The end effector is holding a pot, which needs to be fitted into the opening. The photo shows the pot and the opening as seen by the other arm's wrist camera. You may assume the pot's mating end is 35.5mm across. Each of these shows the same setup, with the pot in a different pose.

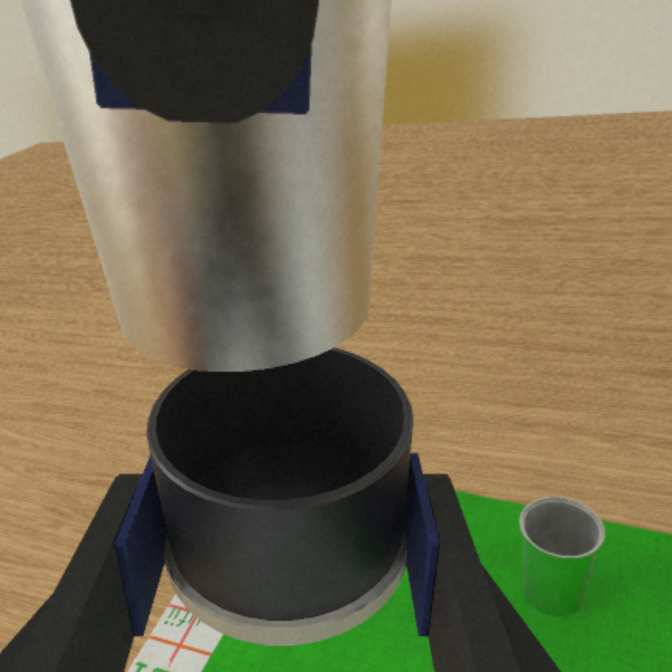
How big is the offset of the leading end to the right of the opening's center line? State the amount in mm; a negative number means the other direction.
-4.0
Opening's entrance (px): (280, 409)

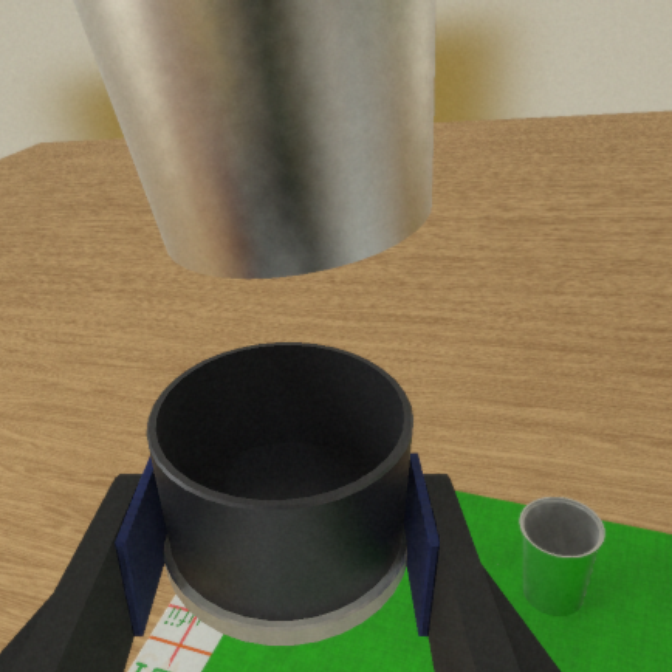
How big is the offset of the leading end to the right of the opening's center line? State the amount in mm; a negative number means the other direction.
3.6
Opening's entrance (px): (280, 409)

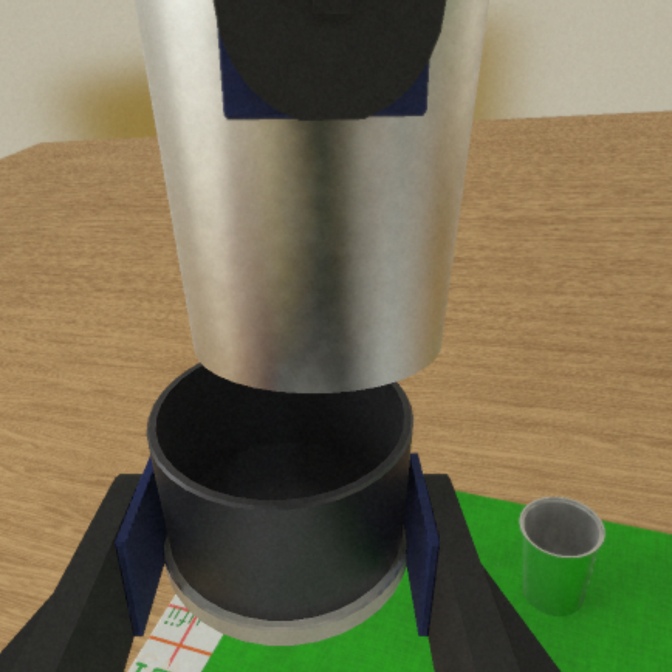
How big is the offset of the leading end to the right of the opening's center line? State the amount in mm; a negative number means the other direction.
5.9
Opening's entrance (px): (280, 409)

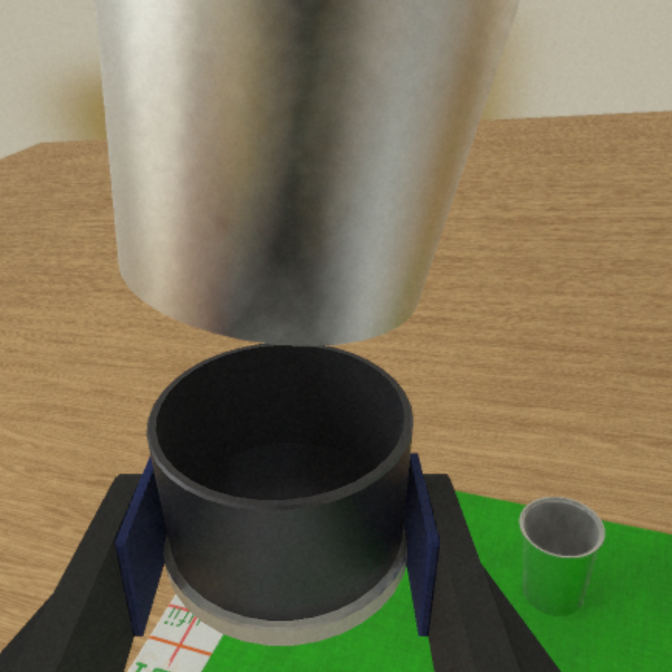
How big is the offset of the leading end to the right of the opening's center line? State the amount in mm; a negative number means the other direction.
0.1
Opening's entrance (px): (280, 409)

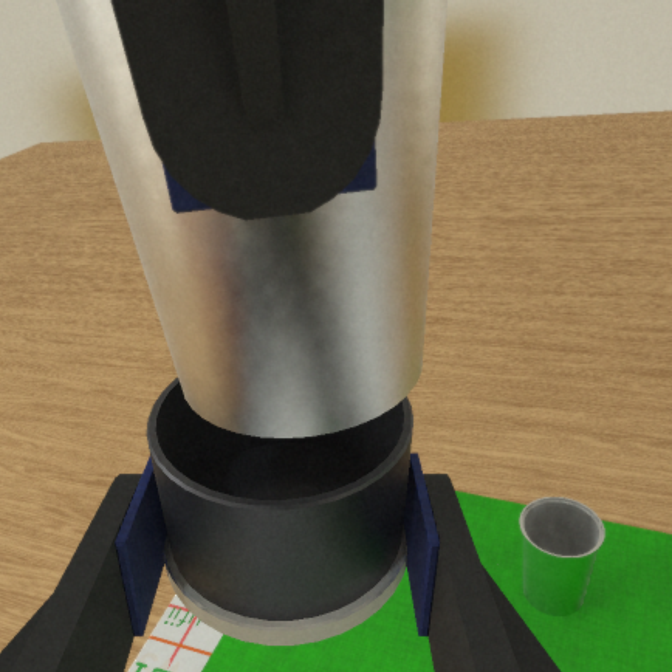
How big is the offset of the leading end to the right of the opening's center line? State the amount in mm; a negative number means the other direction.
3.5
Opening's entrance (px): (280, 409)

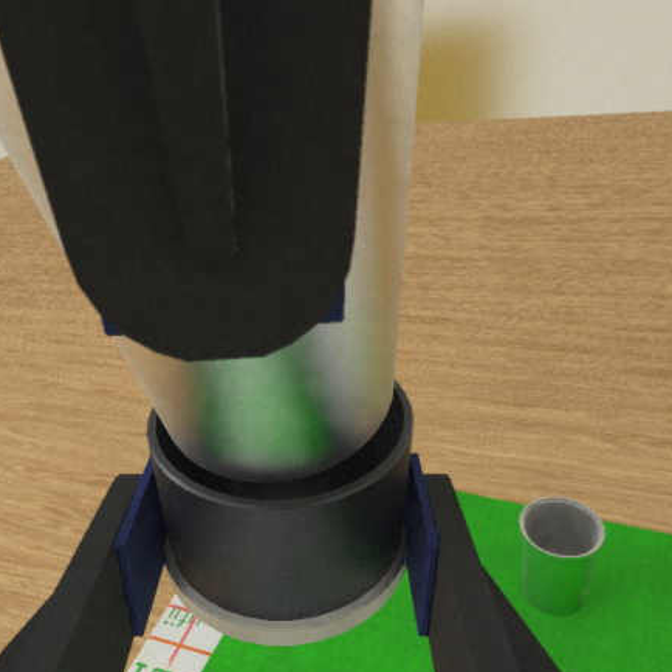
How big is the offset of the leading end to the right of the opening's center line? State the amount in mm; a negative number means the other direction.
-0.3
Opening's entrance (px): (280, 409)

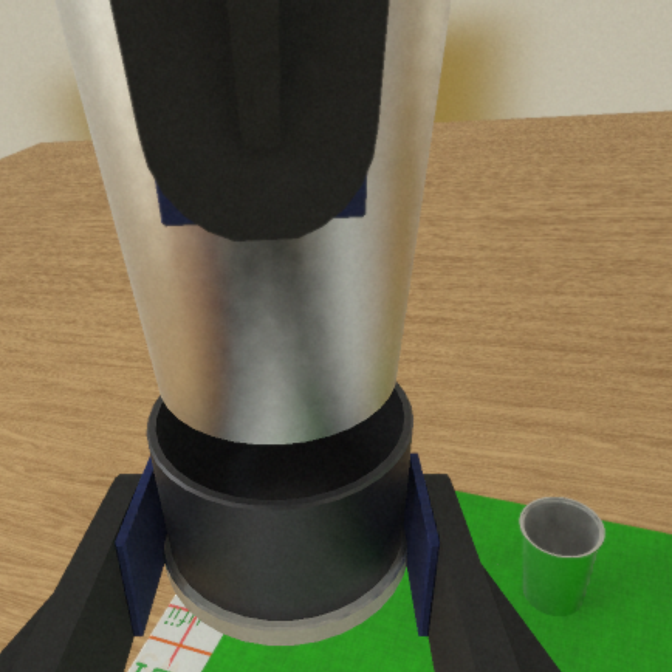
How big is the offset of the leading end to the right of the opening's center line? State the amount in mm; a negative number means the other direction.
0.0
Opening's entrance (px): (280, 409)

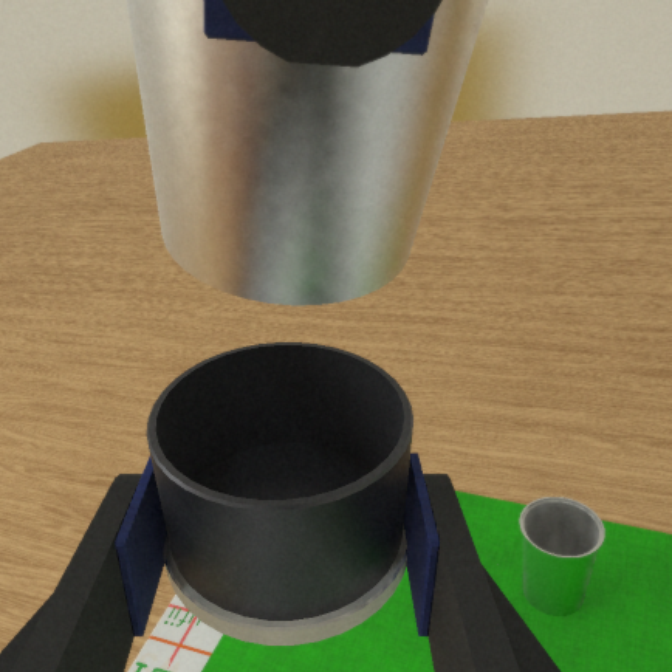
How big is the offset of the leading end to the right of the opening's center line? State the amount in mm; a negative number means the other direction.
2.4
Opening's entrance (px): (280, 409)
